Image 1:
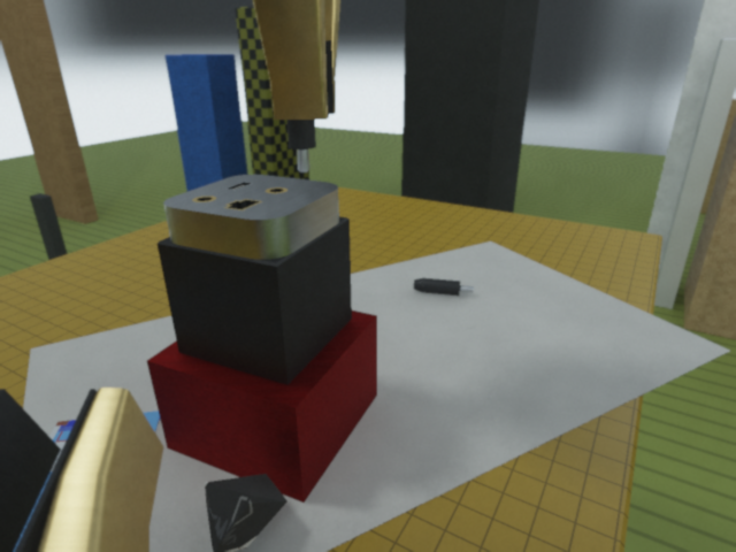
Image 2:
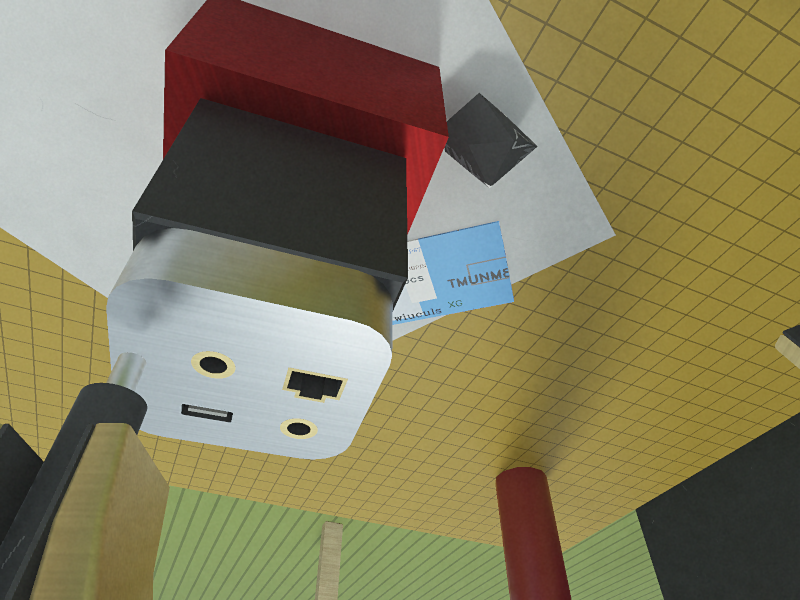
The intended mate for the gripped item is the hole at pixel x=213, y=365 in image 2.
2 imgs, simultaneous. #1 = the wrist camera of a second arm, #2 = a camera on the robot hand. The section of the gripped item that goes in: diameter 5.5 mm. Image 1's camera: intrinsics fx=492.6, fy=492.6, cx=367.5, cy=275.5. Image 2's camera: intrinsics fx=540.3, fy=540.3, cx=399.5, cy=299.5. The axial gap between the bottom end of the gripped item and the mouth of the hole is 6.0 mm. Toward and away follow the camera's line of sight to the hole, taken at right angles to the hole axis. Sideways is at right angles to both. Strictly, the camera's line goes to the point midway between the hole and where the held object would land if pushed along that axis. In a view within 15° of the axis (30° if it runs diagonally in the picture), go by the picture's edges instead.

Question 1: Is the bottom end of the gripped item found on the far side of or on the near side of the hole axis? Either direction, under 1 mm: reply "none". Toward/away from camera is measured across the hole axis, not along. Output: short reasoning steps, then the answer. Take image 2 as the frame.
Image 2: tip at (133, 357), hole at (213, 365)
Image 1: tip at (304, 171), hole at (276, 190)
Let g be the gap along the axis, d the offset away from image 2's camera, and s the offset to the right in image 2
s ≈ -15.8 mm
In image 2 it looks 2.4 mm out along the axis: 0.81 g + 0.59 d + 0.04 s = 2.4
In image 1 it looks 13.3 mm across the axis (right is positive): -0.7 d - 0.71 s = 13.3
Solving: g = 5.9 mm, d = -3.0 mm
Answer: Near side
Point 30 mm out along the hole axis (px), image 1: (270, 120)
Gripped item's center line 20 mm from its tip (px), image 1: (301, 126)
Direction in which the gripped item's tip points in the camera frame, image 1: [0.01, 0.91, 0.42]
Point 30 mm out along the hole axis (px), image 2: (174, 490)
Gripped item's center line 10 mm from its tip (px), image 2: (115, 397)
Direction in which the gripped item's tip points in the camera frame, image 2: [0.00, -0.70, 0.71]
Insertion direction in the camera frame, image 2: [0.00, -0.70, 0.71]
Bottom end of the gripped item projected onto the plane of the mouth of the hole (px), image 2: (143, 335)
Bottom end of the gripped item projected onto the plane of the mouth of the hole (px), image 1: (304, 183)
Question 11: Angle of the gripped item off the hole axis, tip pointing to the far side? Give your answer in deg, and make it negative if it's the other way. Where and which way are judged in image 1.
0
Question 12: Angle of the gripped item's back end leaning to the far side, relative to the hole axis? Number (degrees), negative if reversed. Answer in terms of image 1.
0
